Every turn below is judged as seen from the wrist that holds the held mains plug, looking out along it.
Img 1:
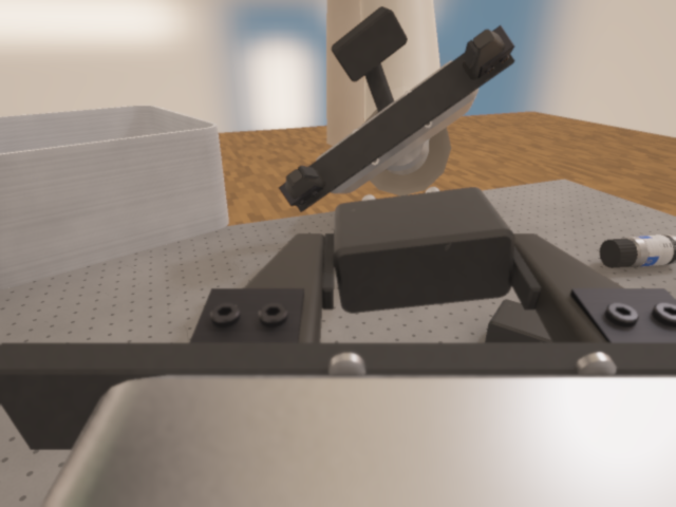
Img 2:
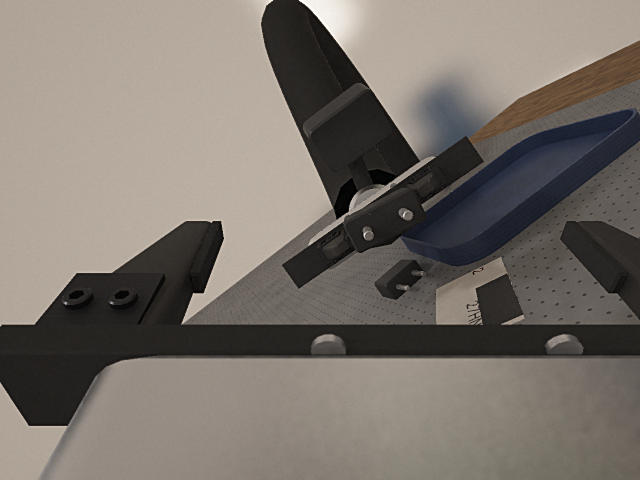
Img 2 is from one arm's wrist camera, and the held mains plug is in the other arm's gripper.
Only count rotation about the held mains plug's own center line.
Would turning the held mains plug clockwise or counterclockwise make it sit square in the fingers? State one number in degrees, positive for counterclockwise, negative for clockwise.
-8
